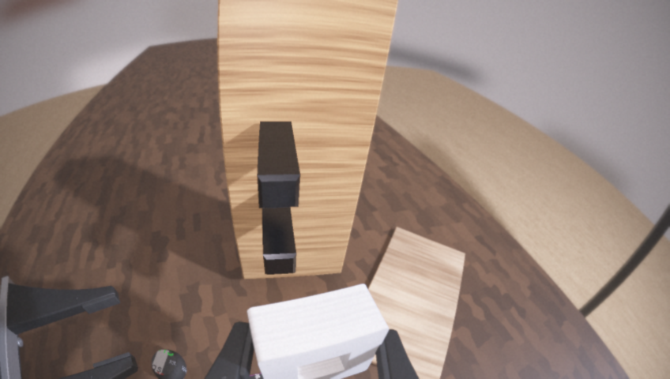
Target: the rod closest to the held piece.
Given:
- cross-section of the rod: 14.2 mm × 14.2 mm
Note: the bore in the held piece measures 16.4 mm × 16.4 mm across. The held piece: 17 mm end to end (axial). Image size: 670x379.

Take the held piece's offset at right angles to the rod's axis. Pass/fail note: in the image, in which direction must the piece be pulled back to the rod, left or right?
Left
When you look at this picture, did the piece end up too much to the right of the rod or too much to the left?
right
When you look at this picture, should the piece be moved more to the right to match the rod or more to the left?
left
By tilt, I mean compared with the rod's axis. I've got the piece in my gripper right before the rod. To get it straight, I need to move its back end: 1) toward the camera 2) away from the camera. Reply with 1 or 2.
2
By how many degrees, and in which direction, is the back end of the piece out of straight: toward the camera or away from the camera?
3.4°, toward the camera
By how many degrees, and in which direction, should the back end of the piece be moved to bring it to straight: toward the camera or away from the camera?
3.4°, away from the camera
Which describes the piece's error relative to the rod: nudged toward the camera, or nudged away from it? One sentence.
It's nudged toward the camera.
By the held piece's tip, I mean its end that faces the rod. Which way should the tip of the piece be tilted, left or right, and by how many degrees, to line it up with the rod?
Right, 8.1 degrees
